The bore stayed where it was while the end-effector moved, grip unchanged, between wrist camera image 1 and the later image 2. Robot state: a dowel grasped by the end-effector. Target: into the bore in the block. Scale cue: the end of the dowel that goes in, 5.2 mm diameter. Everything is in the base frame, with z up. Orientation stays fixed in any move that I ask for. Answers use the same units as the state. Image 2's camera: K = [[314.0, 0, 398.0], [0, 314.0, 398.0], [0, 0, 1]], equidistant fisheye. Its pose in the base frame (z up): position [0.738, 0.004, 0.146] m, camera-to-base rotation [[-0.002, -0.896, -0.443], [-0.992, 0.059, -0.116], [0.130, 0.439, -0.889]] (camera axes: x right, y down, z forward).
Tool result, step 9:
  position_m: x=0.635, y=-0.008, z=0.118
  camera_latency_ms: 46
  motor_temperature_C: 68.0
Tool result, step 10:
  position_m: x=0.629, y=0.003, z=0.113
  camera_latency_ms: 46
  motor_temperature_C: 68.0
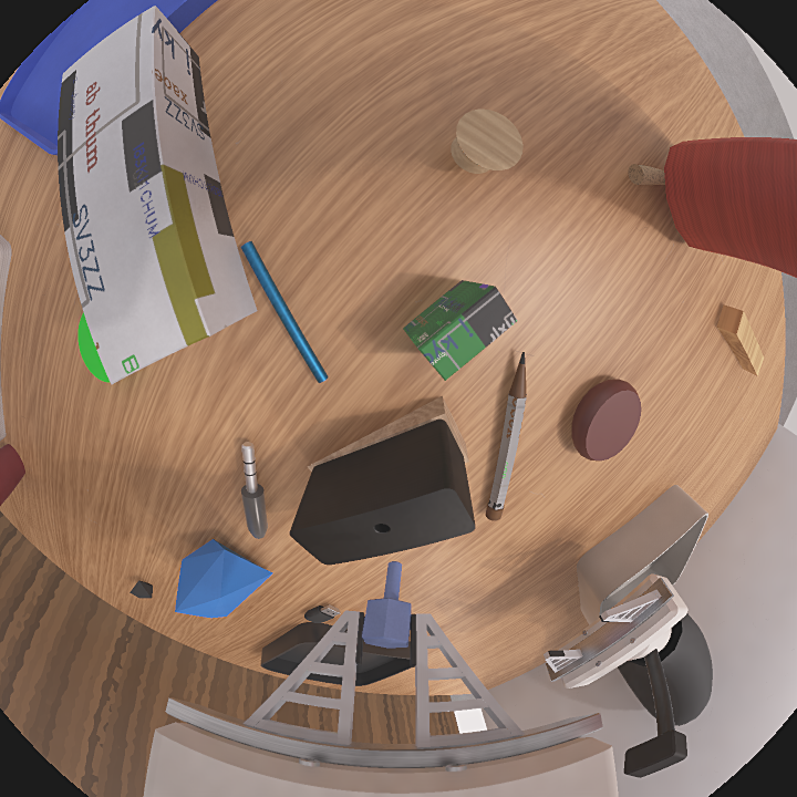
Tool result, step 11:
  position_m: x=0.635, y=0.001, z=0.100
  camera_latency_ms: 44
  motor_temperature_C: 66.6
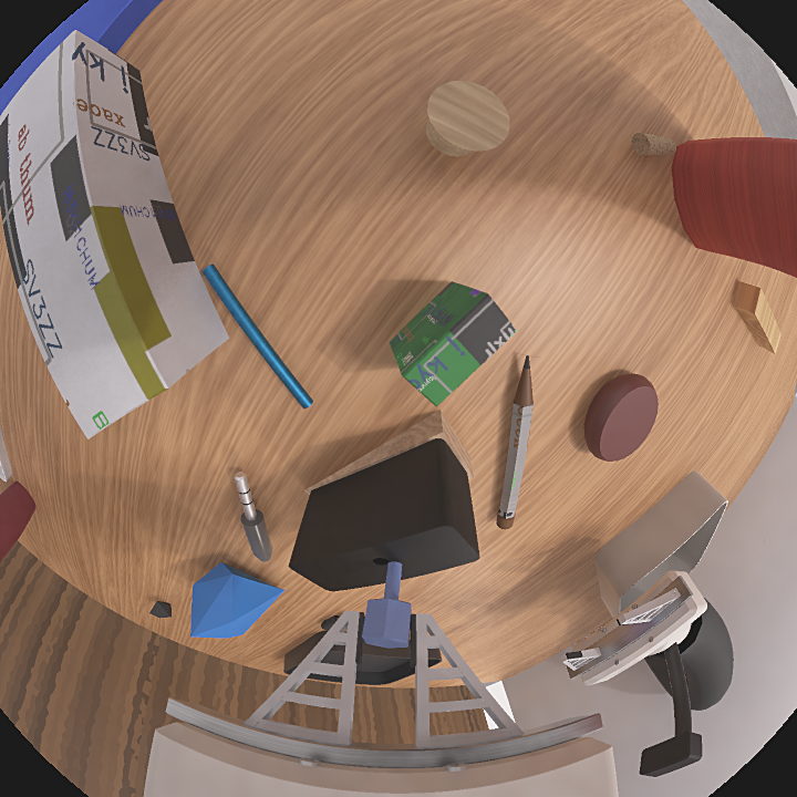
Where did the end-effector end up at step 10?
x=0.629, y=0.003, z=0.113
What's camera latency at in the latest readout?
44 ms
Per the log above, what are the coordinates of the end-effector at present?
x=0.635, y=0.001, z=0.100
